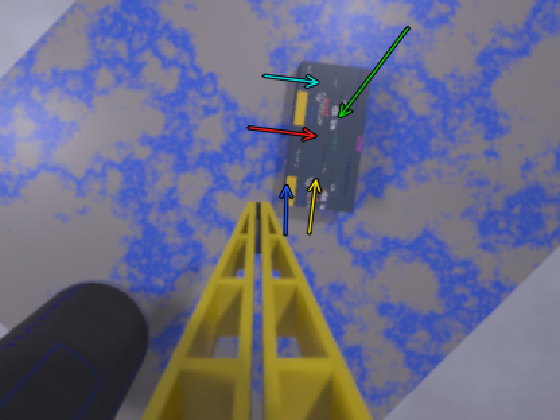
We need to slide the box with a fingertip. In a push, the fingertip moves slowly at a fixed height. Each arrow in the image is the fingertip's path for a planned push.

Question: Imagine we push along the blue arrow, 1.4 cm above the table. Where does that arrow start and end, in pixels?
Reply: From (285, 234) to (286, 186)

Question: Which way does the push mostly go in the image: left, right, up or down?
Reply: up

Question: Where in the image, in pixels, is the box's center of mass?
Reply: (324, 137)

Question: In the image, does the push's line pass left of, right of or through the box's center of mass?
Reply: Left of it

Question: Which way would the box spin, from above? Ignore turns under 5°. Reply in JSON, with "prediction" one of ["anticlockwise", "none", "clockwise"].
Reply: {"prediction": "clockwise"}
